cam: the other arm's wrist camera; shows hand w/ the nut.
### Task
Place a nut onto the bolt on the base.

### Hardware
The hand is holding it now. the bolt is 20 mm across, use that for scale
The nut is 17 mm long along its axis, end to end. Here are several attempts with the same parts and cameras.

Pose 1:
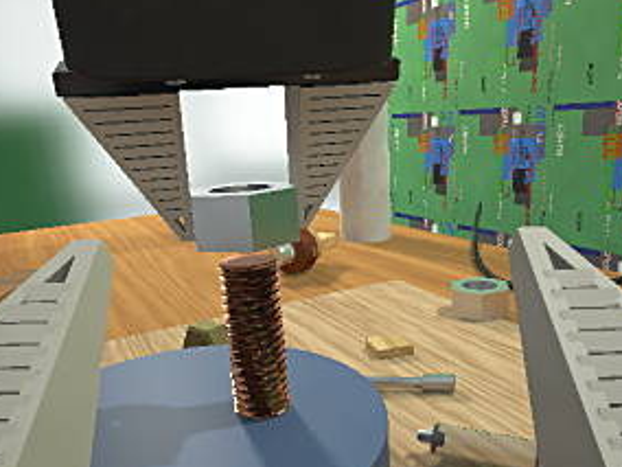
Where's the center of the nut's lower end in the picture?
[246, 241]
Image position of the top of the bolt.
[248, 259]
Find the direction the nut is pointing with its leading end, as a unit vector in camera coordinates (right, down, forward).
[0.06, 0.95, 0.30]
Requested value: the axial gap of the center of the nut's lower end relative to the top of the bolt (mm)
6.1 mm

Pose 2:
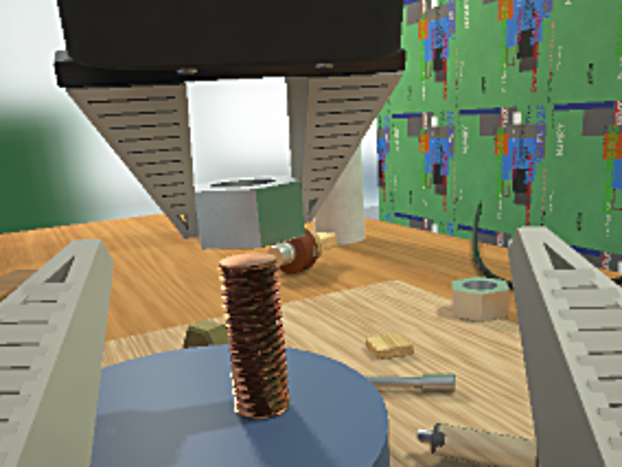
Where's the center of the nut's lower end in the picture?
[248, 237]
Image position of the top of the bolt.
[248, 259]
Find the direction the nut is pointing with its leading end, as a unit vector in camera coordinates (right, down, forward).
[0.07, 0.95, 0.30]
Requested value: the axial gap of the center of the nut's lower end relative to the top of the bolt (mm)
8.1 mm

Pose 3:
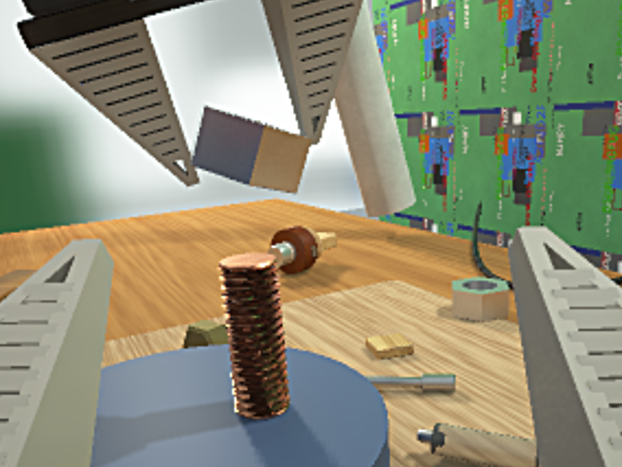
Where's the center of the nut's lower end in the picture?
[241, 175]
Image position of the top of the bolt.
[248, 259]
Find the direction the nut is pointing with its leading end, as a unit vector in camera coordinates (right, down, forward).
[-0.29, 0.92, 0.27]
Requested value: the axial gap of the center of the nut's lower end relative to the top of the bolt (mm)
27.2 mm
